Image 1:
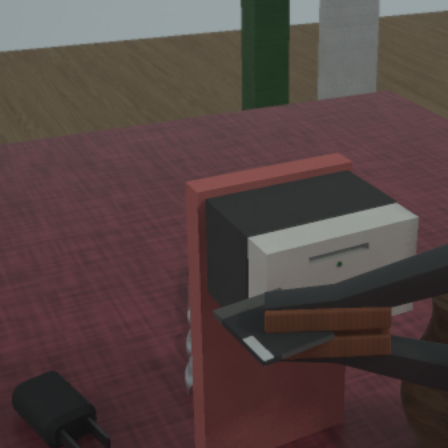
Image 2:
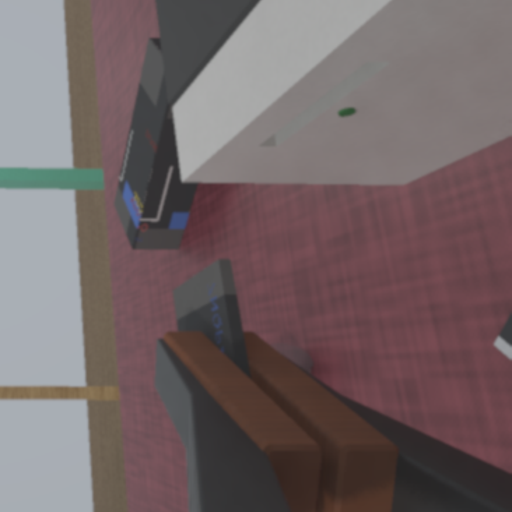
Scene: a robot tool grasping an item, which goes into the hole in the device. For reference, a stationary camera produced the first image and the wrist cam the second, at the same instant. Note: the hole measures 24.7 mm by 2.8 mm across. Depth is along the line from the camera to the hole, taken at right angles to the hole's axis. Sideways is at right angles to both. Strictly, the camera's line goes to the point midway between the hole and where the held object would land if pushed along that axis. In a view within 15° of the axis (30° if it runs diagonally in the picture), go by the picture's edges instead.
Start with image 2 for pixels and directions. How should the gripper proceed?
Tilt the item's tail end 3 degrees further from the camera, pivoting on its leading end. Turn it 2 degrees clockwise, as seen from its tail end. Move the item 20 mm to the right and 38 mm nearer to the camera. Then guide it straight in.
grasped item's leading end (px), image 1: (247, 301)
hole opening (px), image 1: (339, 253)
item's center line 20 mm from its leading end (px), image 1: (279, 330)
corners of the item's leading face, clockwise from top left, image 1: (212, 310), (279, 287), (280, 292), (213, 316)
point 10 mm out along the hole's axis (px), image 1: (354, 265)
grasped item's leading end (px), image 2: (198, 275)
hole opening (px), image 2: (315, 110)
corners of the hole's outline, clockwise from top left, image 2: (258, 146), (366, 62), (390, 62), (276, 146)
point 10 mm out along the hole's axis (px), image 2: (330, 182)
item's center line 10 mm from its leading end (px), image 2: (207, 329)
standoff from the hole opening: 14 mm
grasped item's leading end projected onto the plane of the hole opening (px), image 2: (189, 205)
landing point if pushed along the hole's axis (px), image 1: (229, 282)
